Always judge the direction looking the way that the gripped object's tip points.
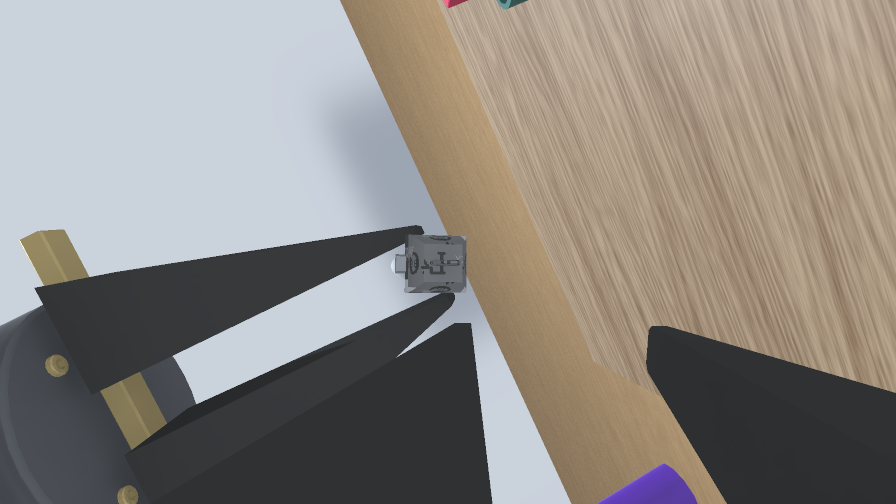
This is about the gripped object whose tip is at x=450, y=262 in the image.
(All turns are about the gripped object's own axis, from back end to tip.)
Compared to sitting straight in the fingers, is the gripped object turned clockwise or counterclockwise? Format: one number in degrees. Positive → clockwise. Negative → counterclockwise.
-27
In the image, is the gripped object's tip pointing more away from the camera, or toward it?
toward
